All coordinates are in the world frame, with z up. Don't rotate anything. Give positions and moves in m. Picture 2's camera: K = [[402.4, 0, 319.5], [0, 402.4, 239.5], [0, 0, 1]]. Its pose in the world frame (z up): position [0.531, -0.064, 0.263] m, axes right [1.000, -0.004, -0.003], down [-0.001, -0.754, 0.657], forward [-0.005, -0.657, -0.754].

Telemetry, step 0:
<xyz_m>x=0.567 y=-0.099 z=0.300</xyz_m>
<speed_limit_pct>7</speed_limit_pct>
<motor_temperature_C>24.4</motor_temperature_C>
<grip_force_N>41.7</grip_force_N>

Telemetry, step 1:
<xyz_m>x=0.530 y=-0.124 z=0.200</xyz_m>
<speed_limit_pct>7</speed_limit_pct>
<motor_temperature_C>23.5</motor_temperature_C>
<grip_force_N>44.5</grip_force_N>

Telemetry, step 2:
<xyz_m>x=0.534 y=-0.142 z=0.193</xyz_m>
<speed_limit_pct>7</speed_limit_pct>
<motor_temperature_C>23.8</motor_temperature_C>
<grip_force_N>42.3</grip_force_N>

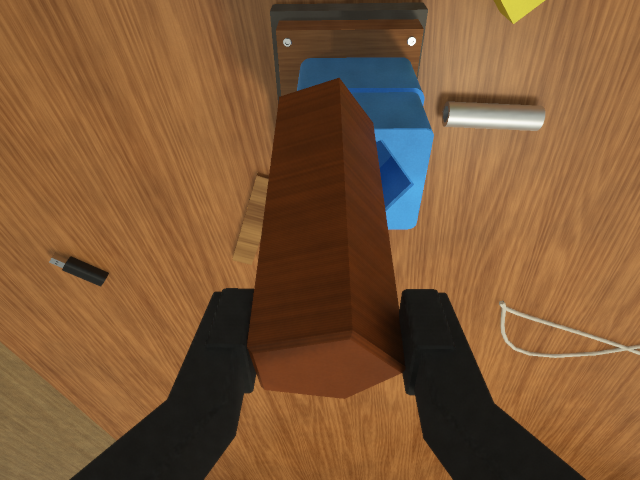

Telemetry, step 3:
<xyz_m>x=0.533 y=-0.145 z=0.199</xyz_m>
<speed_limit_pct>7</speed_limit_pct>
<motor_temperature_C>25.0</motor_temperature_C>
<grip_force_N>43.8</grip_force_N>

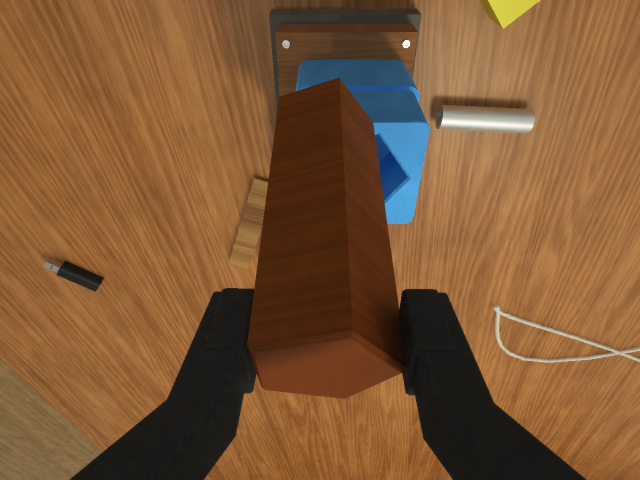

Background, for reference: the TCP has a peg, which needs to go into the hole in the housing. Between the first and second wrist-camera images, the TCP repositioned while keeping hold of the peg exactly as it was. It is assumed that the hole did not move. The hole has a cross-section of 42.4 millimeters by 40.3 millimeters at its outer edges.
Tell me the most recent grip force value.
43.8 N
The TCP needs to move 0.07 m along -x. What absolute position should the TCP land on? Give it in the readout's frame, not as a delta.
x=0.463 y=-0.145 z=0.199
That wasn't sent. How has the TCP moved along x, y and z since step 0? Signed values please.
x=-0.034 y=-0.046 z=-0.101
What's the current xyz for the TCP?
x=0.533 y=-0.145 z=0.199
